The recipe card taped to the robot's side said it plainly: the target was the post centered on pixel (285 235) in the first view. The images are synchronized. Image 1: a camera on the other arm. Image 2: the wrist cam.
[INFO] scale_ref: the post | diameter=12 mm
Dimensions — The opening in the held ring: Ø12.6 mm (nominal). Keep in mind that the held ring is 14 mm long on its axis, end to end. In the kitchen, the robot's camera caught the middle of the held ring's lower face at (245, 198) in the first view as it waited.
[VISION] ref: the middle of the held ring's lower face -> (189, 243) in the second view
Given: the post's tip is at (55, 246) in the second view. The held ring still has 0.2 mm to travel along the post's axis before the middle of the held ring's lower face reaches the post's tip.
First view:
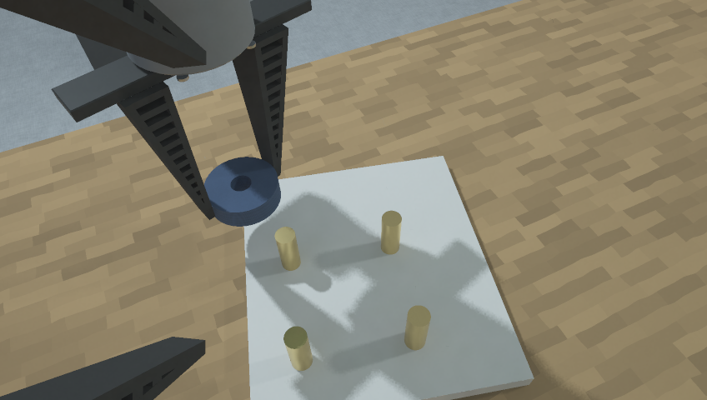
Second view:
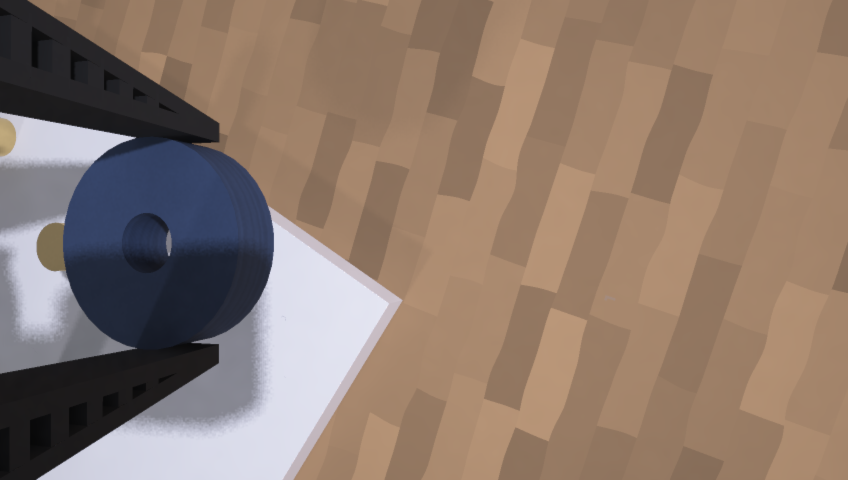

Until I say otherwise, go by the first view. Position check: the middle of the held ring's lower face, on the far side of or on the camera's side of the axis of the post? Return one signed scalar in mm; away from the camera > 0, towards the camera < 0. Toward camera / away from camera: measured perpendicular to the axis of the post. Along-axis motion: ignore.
35.5

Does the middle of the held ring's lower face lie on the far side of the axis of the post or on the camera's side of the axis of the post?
far side
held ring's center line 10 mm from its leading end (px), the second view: (159, 243)
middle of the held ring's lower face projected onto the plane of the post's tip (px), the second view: (189, 243)
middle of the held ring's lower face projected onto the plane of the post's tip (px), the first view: (245, 198)
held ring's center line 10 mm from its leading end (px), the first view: (242, 187)

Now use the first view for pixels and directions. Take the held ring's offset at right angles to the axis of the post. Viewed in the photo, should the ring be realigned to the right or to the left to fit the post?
Right

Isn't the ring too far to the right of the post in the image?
No
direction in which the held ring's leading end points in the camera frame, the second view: [0.31, 0.01, 0.95]
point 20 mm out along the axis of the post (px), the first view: (280, 214)
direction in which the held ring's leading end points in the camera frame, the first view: [0.02, 0.63, 0.77]
